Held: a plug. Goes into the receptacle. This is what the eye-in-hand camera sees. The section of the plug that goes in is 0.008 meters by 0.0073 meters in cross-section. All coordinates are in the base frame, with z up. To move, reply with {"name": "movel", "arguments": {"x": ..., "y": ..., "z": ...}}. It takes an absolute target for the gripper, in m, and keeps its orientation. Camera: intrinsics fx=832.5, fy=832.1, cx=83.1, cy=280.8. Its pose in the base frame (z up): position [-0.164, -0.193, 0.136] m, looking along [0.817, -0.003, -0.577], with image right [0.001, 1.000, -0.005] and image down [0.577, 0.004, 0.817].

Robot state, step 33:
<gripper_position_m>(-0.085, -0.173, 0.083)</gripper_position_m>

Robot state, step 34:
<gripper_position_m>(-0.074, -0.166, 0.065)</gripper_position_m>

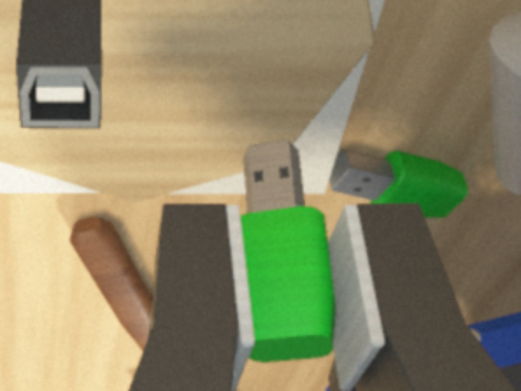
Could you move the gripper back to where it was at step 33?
{"name": "movel", "arguments": {"x": -0.085, "y": -0.173, "z": 0.083}}
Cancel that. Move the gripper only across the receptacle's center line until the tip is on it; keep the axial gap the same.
{"name": "movel", "arguments": {"x": -0.083, "y": -0.197, "z": 0.064}}
